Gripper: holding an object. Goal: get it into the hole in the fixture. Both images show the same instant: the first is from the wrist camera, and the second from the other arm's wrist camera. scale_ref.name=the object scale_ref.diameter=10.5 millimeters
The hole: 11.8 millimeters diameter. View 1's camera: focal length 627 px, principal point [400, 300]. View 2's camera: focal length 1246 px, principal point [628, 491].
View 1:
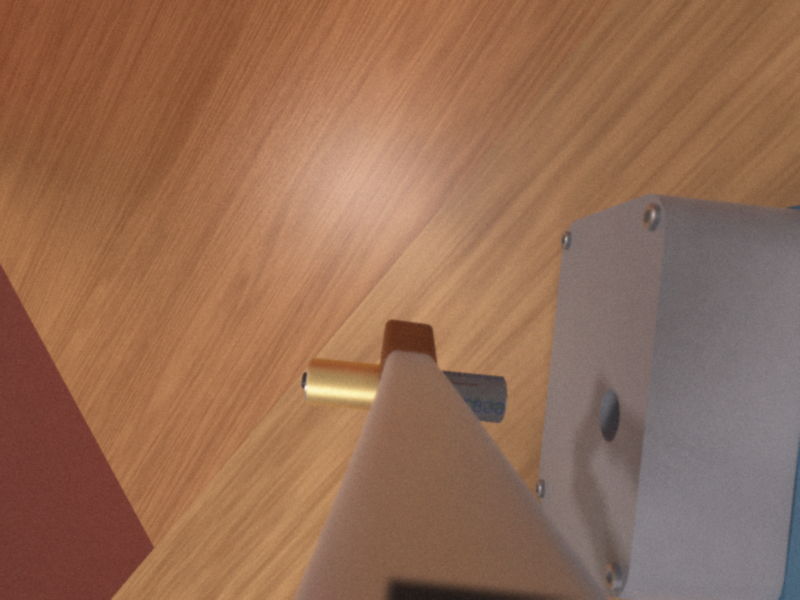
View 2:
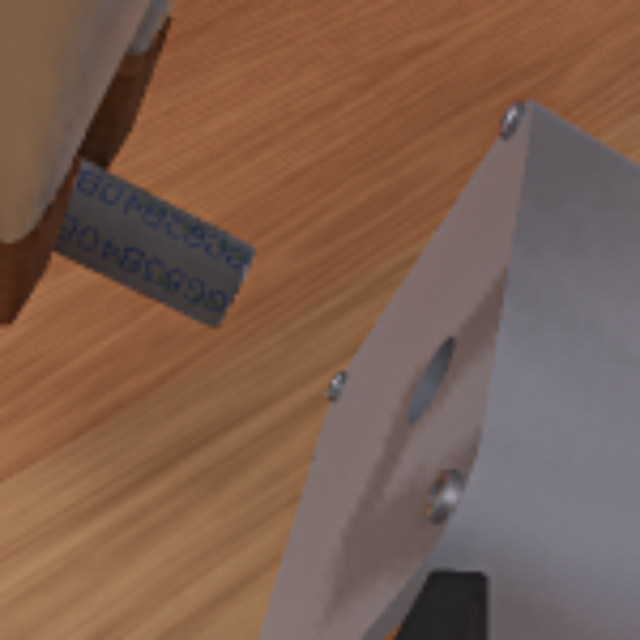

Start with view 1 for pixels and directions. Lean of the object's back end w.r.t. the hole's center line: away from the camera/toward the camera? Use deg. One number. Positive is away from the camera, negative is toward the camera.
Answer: 0
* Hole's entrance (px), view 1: [609, 415]
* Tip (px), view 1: [502, 399]
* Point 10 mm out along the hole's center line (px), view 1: [565, 410]
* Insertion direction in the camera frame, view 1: [0.99, 0.10, 0.04]
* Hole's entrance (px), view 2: [430, 380]
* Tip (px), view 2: [237, 289]
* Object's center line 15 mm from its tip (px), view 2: [107, 224]
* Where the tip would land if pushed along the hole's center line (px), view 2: [426, 383]
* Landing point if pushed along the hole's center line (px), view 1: [607, 409]
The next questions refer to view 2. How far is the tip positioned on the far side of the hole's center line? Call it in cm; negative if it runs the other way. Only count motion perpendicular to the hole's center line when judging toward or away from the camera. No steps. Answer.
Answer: 0.16
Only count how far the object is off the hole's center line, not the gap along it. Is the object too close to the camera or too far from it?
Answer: Too far
